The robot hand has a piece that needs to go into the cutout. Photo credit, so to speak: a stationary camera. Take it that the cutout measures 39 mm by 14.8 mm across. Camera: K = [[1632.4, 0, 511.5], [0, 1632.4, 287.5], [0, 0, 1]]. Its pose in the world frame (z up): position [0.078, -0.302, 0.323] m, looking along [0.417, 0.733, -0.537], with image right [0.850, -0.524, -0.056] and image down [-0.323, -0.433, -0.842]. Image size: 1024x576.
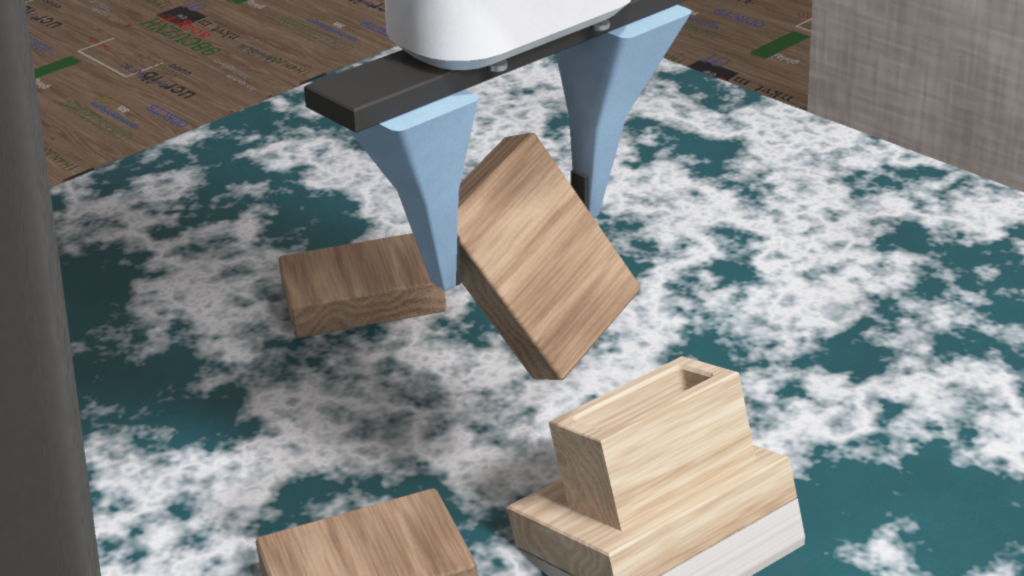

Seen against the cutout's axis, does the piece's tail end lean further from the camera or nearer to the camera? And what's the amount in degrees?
7 deg nearer
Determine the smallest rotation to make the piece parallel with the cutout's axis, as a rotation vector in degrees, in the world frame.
[4, 20, -6]
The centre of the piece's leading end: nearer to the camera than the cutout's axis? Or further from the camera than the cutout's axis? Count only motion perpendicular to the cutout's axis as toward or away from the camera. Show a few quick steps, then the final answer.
Leading end at [588, 334], cutout at [643, 396]
Gap along the axis ≈ 24.2 mm
Pushed straight in, it lands at [607, 414]
Its miss has a component of 9.9 px nearer to the camera
Scale that way ≈ 1.4 px/mm
Offset = 9.9 / 1.4 = 7.1 mm
So: Nearer
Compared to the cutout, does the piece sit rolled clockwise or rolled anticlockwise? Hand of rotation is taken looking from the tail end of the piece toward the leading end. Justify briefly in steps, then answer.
Across its leading end, its midline runs from [549, 379] to [626, 290]
Matched to the cutout, that would run from [545, 379] to [631, 291]
So it's rolled about 7° anticlockwise
So: Anticlockwise
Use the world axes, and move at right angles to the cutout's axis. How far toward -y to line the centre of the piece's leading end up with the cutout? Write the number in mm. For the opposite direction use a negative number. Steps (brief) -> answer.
Move to the right ≈ 11.0 mm, along [0.88, -0.45, 0.16]
Move further from the camera ≈ 7.1 mm, along [0.48, 0.84, -0.24]
y: 11.0 × -0.45 + 7.1 × 0.84 = 1.0 mm
So: -1.0
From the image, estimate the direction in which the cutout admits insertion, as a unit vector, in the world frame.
[0.02, -0.29, -0.96]
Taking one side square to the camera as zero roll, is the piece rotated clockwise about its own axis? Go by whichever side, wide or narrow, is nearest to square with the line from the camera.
No
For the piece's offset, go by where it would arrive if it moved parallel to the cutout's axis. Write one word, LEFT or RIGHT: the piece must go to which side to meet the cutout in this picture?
RIGHT
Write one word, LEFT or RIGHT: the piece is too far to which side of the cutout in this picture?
LEFT
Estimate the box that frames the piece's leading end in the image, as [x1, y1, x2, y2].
[536, 290, 639, 380]
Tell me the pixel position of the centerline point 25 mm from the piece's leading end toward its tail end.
[539, 265]
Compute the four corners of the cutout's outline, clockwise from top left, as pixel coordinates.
[573, 417], [679, 365], [712, 375], [604, 429]
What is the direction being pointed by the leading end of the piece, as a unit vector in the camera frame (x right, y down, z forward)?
[0.55, 0.75, 0.37]
